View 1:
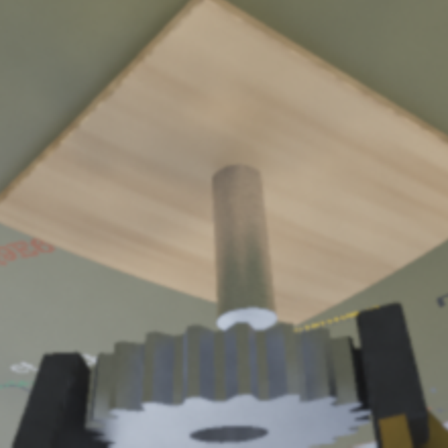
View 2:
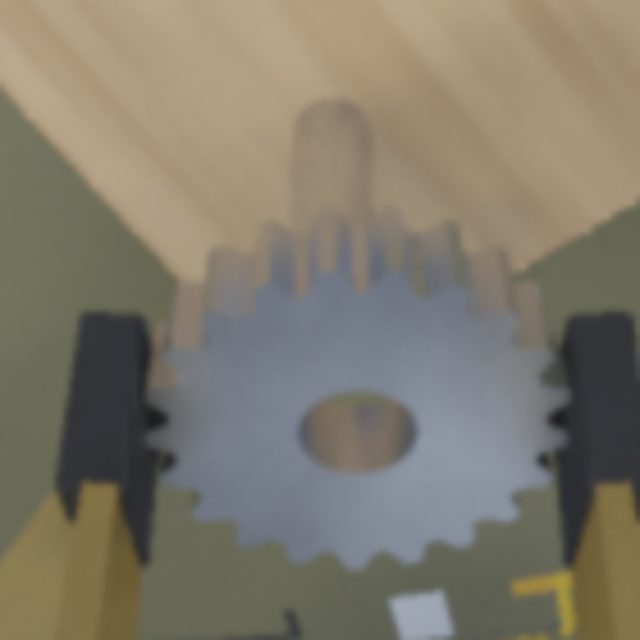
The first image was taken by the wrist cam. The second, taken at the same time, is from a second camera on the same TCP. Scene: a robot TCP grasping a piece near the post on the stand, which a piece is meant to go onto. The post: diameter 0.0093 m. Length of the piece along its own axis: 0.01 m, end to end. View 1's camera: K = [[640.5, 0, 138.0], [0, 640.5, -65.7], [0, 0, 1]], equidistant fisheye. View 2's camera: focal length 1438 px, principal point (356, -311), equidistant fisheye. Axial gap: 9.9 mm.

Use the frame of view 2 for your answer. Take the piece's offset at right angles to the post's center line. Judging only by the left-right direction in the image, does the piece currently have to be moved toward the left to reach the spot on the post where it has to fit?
Yes
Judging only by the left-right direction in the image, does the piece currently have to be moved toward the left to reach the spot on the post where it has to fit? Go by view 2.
Yes
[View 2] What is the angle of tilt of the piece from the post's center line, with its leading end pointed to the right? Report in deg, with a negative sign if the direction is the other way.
-1
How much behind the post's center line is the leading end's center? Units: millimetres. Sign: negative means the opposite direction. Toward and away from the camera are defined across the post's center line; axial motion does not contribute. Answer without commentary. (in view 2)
3.4
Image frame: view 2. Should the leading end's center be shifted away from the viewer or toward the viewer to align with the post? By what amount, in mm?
Toward, 3.4 mm
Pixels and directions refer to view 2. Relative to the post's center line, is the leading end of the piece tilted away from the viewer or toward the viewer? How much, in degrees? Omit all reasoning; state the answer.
0 degrees
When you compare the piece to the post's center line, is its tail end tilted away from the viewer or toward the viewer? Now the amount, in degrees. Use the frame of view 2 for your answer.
0 degrees
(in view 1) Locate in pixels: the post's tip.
(247, 321)
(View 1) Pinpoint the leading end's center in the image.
(227, 373)
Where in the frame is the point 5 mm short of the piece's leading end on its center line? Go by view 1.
(228, 404)
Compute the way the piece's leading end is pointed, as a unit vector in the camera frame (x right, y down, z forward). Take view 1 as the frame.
[0.05, -0.52, 0.85]
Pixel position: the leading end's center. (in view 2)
(356, 365)
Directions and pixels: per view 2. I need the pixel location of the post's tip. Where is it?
(329, 277)
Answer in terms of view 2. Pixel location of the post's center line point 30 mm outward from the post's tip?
(325, 486)
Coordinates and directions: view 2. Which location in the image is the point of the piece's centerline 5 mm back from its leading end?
(356, 399)
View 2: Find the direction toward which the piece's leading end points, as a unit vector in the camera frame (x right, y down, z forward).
[-0.02, -0.24, 0.97]
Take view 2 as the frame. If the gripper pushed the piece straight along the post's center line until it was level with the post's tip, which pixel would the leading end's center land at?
(355, 303)
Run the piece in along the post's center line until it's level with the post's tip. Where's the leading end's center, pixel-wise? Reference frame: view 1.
(225, 315)
